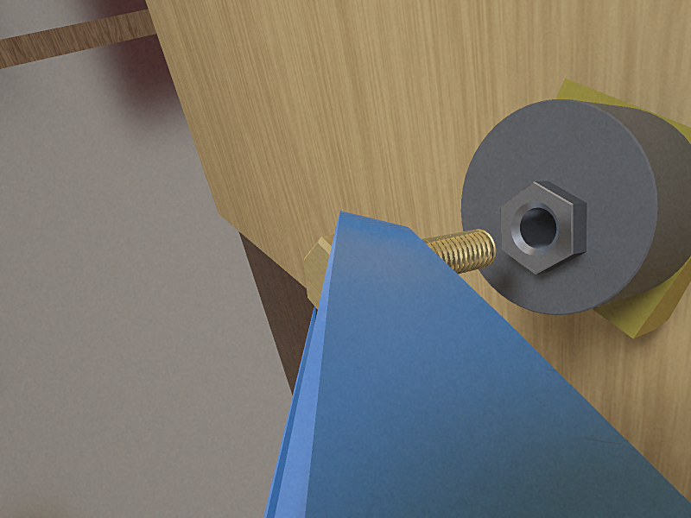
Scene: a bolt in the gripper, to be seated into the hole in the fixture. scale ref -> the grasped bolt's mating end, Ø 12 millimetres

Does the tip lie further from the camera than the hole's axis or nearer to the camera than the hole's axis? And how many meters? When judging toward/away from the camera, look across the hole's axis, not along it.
Further, 0.0046 m
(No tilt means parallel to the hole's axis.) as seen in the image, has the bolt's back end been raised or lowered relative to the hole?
it's been lowered.
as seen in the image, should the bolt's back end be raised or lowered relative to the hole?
it should be raised.
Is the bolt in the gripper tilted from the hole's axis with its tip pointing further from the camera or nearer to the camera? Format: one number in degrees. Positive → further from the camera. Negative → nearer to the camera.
-2
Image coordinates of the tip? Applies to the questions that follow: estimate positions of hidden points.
(481, 248)
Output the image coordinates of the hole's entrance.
(533, 228)
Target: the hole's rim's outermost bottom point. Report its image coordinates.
(536, 249)
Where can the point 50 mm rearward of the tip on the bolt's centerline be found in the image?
(344, 277)
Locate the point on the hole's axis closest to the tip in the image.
(491, 233)
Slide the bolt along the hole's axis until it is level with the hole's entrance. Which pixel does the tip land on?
(523, 242)
